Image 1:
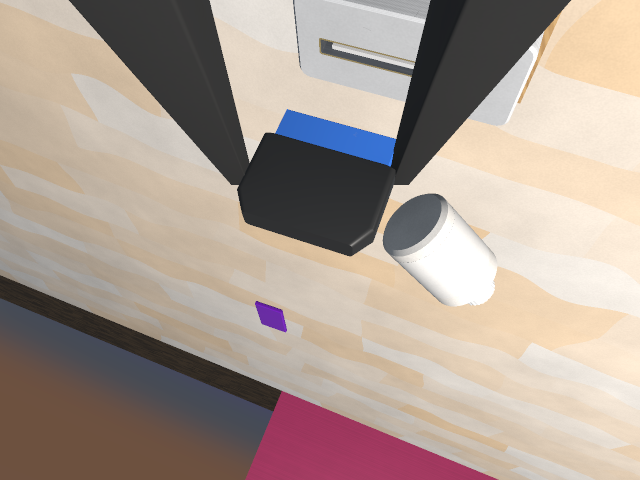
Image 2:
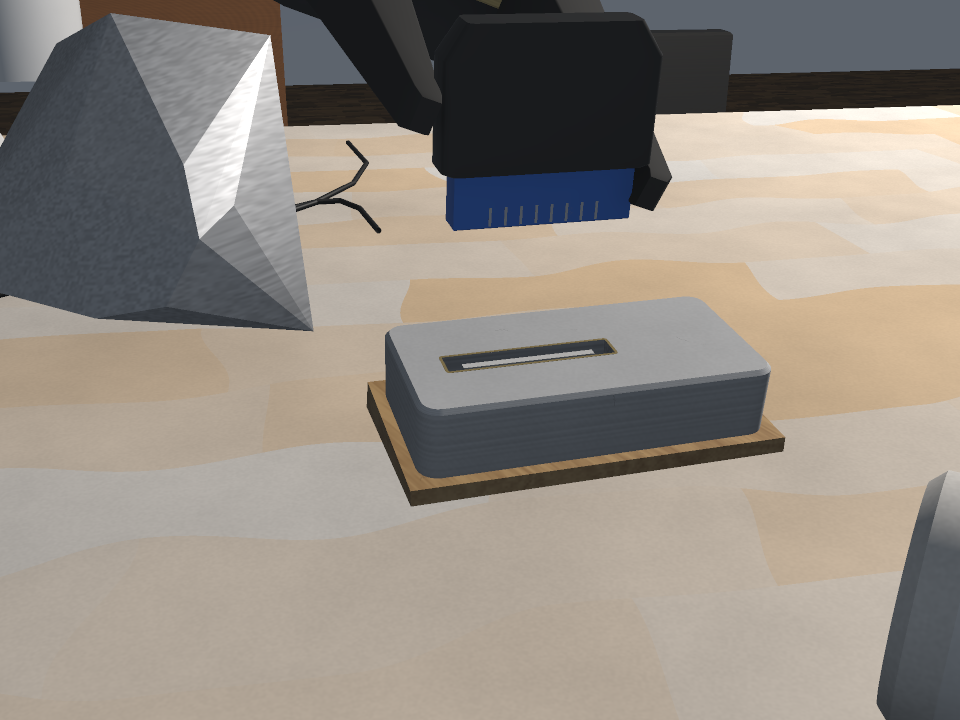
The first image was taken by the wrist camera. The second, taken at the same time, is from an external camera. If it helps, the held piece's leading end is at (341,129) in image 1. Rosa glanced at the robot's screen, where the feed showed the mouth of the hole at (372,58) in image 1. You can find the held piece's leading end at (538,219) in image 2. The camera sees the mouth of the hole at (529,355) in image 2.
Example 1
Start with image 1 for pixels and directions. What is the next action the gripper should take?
It's lined up and straight, so slide it straight in.
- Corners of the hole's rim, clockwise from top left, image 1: (320,39), (426,65), (423,78), (321,52)
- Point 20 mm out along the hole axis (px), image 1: (351,106)
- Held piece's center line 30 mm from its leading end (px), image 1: (305,214)
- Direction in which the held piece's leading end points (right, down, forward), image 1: [0.35, -0.85, 0.39]
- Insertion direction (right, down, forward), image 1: [0.35, -0.85, 0.39]
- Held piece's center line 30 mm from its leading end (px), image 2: (550,56)
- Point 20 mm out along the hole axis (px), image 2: (535,262)
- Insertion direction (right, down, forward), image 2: [-0.03, 0.87, 0.49]
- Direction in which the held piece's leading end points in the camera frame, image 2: [-0.04, 0.87, 0.48]
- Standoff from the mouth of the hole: 28.7 mm
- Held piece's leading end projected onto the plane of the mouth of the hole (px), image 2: (529,355)
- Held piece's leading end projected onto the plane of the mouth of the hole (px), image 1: (372,58)
